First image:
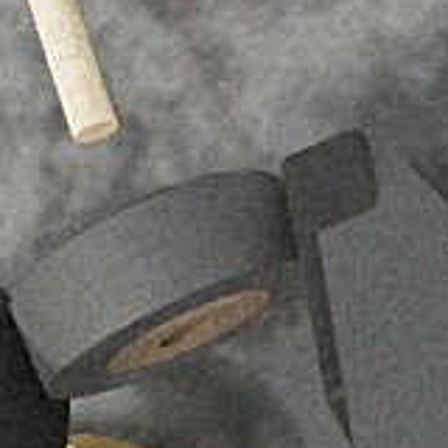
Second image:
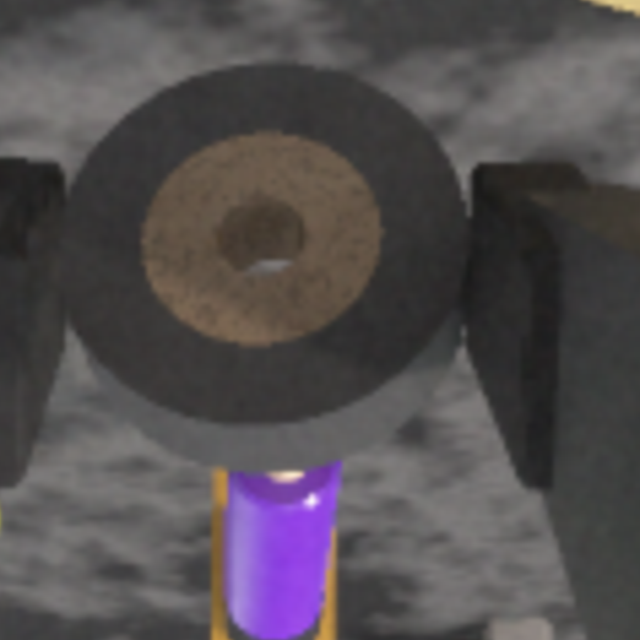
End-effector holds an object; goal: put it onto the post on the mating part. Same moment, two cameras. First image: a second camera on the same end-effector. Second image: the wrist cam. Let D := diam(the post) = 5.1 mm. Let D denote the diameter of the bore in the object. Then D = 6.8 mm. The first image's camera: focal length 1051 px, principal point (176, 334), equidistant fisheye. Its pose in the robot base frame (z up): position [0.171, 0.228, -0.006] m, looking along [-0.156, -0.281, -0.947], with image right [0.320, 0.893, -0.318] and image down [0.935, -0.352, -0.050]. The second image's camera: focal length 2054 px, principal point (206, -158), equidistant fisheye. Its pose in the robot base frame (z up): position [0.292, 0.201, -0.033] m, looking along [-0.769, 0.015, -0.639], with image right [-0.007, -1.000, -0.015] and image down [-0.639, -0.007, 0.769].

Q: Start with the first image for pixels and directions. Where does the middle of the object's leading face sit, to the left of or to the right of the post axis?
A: right

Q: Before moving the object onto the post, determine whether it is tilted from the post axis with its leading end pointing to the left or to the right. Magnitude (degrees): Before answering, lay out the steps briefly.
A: Leading end at (147, 244)
10 mm back along its center line: (187, 328)
If it were straight, that would be at (177, 333)
The difference has a component of 10.0 px to the right
At about 9.7 px/mm, that's 10.0 / 9.7 = 1.0 mm
Its back end leans asin(1.0 / 10) = 6° that way, so its leading end points to the left
So: left, 6°

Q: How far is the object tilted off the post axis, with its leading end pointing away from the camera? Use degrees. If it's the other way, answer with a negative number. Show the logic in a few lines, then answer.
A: If it were straight, the object would be seen about 76° from end-on
It's seen about 74° from end-on
Its back end leans 76 - 74 = 2° nearer to the camera, so its leading end points further from the camera
So: 2

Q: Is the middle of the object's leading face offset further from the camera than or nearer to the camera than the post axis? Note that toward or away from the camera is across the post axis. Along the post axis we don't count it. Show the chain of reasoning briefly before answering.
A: The first image: leading end at (147, 244), post at (96, 132)
The second image: leading end at (273, 296), post at (290, 357)
Let g be the gap along the axis, d the offset away from the first image's camera, and s the offset to the right in the first image
s ≈ 1.3 mm
In the first image it looks 12.9 mm out along the axis: 0.93 g + 0.36 d = 12.9
In the second image it looks 4.9 mm out along the axis: 0.43 g + 0.88 d + 0.2 s = 4.9
Solving: g = 14.6 mm, d = -1.9 mm
So: nearer

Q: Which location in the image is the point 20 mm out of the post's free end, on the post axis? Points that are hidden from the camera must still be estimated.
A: (153, 300)

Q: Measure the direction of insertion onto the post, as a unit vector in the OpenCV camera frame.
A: [-0.32, -0.93, 0.16]

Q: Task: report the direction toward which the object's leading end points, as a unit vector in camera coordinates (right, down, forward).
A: [-0.41, -0.89, 0.20]

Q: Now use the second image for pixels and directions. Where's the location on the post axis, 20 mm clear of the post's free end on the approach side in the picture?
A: (297, 249)

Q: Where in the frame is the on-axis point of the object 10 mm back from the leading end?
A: (261, 238)

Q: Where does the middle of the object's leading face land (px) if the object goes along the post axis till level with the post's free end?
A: (270, 371)

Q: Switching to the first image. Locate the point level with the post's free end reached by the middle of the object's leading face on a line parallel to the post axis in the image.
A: (105, 122)

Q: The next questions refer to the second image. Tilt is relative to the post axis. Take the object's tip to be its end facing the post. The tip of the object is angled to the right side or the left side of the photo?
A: It is angled to the right side.

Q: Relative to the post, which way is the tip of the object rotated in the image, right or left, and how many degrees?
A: Right, 6 degrees
